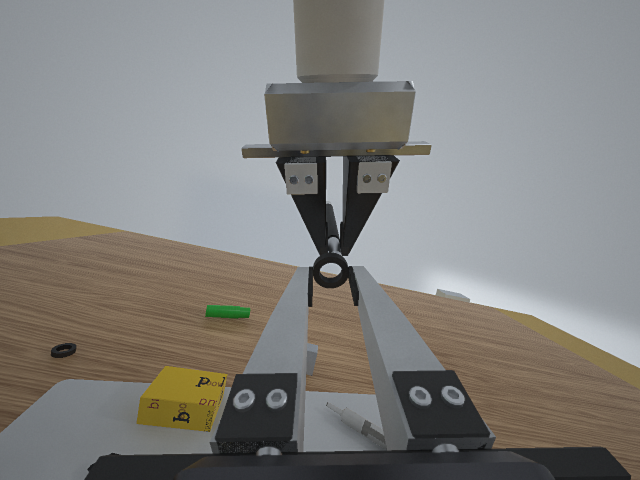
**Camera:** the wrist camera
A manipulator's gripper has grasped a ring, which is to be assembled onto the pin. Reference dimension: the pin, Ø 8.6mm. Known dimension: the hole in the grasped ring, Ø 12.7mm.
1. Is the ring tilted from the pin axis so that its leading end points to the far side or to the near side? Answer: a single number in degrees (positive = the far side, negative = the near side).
0

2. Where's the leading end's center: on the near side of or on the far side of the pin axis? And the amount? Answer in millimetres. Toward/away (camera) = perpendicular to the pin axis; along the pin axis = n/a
Near side, 3.8 mm

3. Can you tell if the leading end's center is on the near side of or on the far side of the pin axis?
Near side
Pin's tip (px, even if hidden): [335, 258]
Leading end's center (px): [330, 268]
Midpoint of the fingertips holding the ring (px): [330, 271]
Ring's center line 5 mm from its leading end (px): [330, 272]
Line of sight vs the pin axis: 27 degrees
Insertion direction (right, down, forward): [-0.01, -0.39, 0.92]
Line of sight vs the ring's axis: 29 degrees
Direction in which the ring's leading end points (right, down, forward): [-0.01, -0.39, 0.92]
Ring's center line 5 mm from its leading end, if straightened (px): [330, 272]
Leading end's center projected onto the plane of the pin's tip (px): [328, 253]
